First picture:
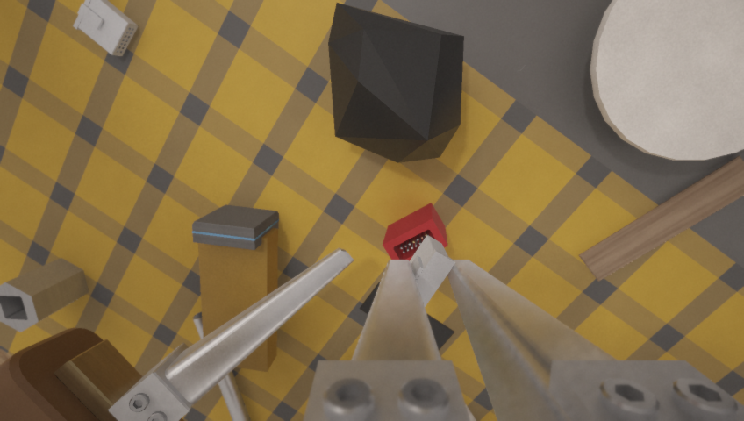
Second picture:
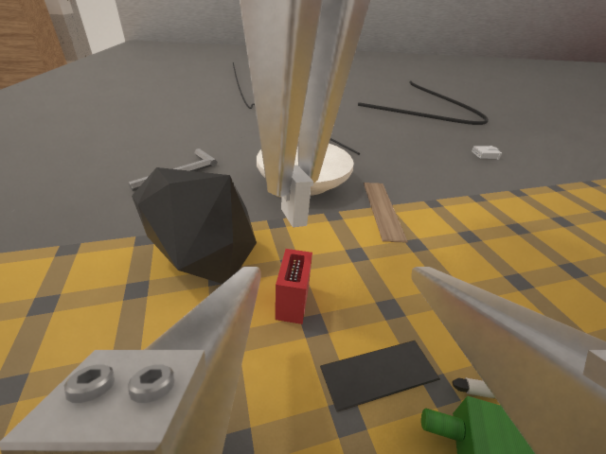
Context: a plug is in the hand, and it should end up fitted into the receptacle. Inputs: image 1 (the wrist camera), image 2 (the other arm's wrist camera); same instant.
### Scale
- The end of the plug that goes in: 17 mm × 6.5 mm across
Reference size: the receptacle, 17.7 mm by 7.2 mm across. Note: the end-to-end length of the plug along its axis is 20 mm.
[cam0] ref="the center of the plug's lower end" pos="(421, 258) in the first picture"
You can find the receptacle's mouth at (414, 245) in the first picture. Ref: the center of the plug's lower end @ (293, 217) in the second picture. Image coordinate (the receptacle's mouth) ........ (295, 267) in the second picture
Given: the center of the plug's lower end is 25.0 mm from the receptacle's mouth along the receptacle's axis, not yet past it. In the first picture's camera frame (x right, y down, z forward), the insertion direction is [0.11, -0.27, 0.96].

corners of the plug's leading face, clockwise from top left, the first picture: (427, 234), (442, 243), (416, 282), (401, 273)
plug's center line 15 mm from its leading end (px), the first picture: (426, 275)
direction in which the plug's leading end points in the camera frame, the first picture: [0.00, -0.21, 0.98]
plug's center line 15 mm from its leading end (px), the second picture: (296, 185)
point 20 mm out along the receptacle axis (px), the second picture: (297, 234)
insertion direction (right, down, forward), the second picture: [-0.05, 0.79, 0.61]
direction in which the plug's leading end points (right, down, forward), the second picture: [-0.07, 0.86, 0.50]
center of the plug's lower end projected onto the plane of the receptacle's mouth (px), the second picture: (291, 259)
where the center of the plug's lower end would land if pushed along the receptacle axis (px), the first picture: (422, 234)

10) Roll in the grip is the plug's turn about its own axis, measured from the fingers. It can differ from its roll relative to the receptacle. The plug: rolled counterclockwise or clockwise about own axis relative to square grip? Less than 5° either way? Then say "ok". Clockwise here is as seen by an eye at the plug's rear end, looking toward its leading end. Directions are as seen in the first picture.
clockwise

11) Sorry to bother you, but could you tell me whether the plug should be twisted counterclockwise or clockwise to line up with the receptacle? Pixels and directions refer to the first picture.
Clockwise

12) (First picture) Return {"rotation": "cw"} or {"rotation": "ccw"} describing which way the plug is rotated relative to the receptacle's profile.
{"rotation": "ccw"}

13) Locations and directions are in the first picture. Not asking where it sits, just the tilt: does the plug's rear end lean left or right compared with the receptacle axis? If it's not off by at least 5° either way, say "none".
right

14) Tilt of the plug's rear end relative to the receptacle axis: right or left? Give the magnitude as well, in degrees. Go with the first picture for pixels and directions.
7° right

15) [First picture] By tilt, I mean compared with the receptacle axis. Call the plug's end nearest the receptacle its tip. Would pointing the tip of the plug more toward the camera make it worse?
No

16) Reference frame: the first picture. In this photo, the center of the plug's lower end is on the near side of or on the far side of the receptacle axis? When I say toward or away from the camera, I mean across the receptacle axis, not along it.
near side

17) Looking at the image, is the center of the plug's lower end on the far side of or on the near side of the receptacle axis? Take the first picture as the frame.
near side
